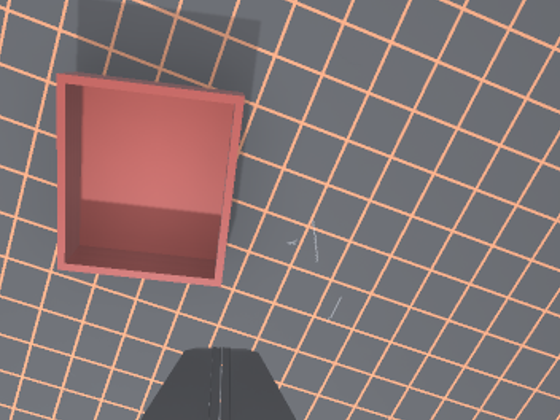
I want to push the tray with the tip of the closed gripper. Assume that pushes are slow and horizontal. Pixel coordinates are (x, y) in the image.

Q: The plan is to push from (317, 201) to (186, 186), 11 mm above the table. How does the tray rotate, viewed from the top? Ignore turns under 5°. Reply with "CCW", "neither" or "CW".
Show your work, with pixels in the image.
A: In the image, it goes mostly left.
The center of mass is at (151, 179).
The push's line passes through the center of mass.
Pushing left, through the center of mass, slides it with almost no turn.
Answer: neither
